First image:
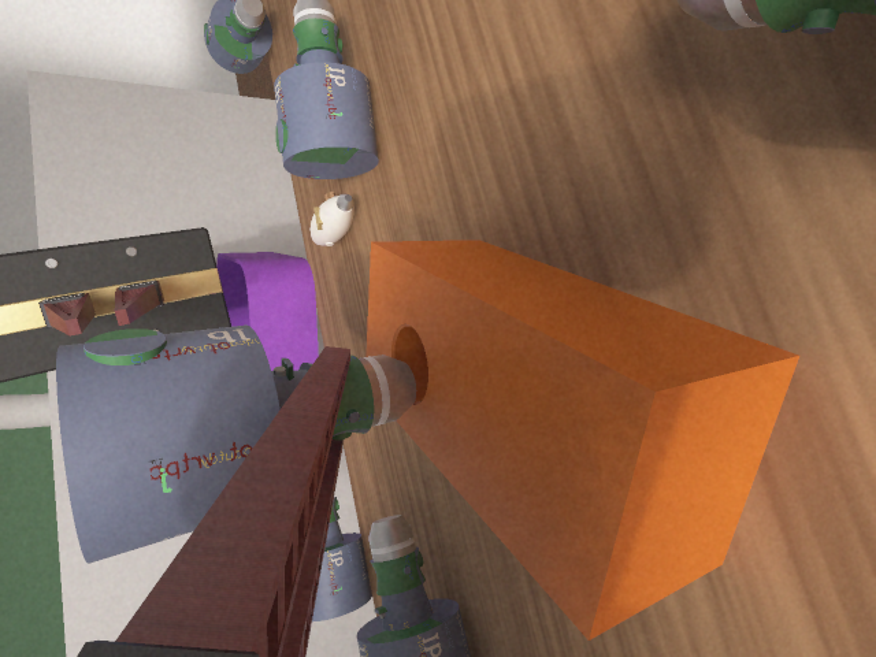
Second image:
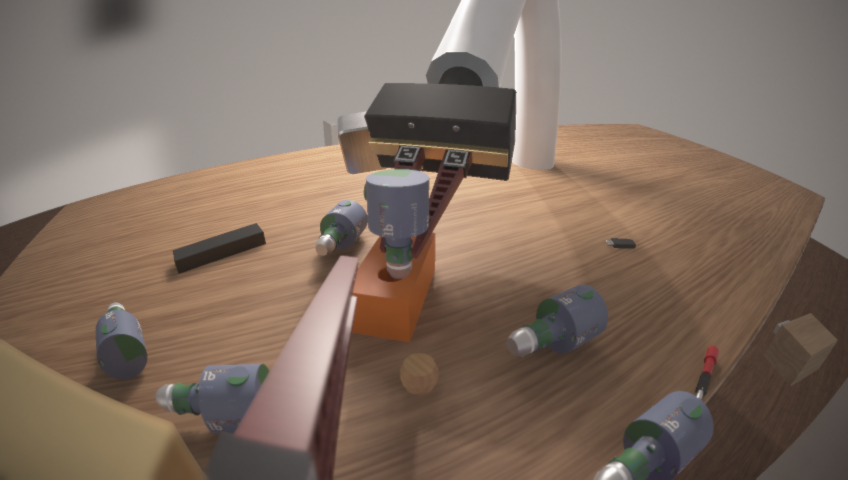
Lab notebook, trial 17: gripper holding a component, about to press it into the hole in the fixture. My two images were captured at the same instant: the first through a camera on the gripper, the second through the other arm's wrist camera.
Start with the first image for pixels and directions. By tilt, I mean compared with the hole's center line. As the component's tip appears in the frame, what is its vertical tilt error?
Tip tilted up

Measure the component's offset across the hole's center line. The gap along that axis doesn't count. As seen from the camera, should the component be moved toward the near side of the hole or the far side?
near

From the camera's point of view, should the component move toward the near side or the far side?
Toward the near side.

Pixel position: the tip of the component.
(404, 384)

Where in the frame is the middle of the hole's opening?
(408, 364)

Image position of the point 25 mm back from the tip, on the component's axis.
(303, 405)

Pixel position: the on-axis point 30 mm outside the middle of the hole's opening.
(279, 384)

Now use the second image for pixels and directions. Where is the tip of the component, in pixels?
(399, 274)

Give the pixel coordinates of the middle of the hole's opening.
(391, 273)

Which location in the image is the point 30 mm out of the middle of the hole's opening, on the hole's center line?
(389, 232)

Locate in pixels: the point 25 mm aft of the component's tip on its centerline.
(398, 239)

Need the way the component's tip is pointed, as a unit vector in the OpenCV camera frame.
[-0.01, 0.91, 0.42]

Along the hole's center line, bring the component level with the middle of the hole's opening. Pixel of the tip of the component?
(399, 274)

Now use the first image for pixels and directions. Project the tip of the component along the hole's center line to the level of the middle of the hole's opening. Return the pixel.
(406, 384)
